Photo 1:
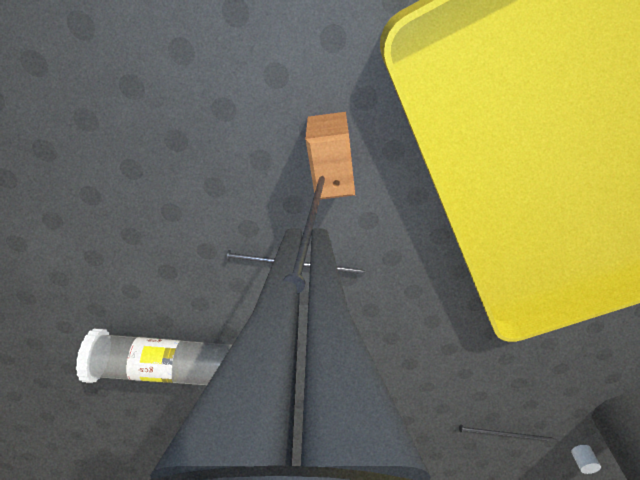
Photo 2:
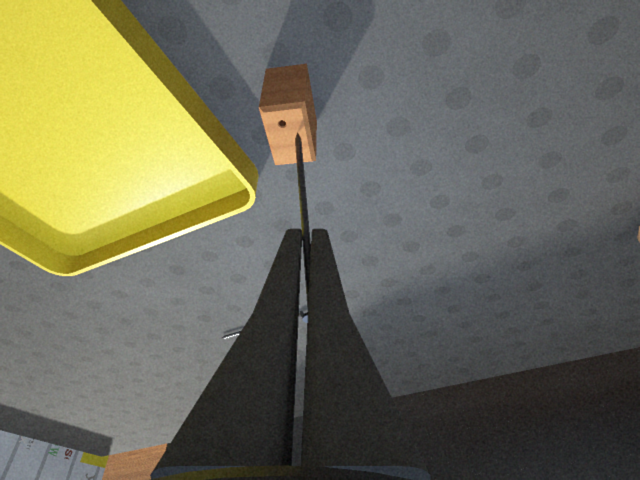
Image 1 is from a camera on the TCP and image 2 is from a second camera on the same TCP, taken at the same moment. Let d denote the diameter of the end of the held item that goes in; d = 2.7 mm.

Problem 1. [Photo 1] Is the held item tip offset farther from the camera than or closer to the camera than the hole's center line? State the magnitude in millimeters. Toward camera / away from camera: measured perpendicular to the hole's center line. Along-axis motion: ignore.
4.1 mm closer

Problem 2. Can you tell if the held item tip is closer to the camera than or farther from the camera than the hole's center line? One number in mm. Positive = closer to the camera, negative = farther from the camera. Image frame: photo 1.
4.1

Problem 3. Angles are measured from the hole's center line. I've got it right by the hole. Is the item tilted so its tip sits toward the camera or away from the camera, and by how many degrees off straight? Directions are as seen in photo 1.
Tip away from the camera, 5°

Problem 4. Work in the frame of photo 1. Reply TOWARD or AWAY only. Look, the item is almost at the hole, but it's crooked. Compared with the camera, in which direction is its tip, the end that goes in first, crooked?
AWAY

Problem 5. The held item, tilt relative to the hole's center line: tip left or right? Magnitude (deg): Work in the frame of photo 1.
5° right

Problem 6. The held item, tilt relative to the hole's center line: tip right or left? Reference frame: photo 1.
right
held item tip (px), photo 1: (322, 175)
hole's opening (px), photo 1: (336, 183)
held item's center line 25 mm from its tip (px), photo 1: (316, 199)
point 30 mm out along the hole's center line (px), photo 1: (338, 219)
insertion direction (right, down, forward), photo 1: [0.00, -0.54, 0.84]
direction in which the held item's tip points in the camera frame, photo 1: [0.09, -0.47, 0.88]
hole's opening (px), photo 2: (282, 123)
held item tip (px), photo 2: (297, 132)
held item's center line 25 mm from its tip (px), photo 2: (301, 178)
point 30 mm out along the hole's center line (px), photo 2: (276, 174)
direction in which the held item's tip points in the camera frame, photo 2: [-0.09, -0.80, 0.59]
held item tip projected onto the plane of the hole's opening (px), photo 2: (297, 132)
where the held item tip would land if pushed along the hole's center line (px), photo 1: (322, 175)

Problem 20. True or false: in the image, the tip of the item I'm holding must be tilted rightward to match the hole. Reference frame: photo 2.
True

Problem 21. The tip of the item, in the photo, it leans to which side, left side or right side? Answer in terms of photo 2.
left
